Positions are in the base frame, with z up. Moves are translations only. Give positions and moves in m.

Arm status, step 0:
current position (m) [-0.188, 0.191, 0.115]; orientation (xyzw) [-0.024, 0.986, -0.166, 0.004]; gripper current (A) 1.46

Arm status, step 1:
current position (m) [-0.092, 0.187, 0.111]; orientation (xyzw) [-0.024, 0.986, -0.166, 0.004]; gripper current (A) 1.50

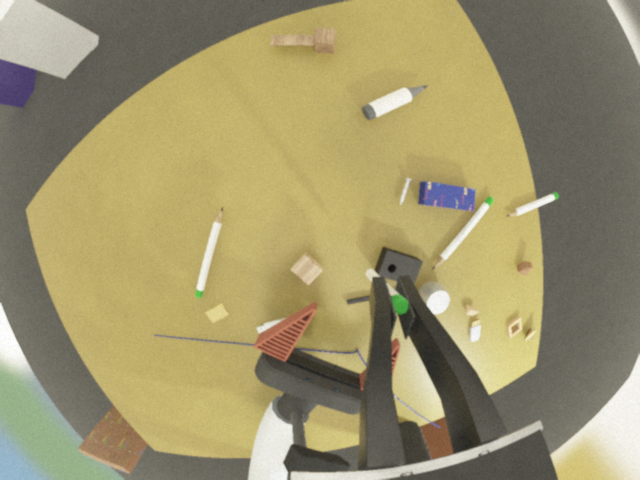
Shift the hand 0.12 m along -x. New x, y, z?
[-0.212, 0.187, 0.111]
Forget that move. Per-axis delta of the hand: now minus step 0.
[0.096, -0.004, -0.004]
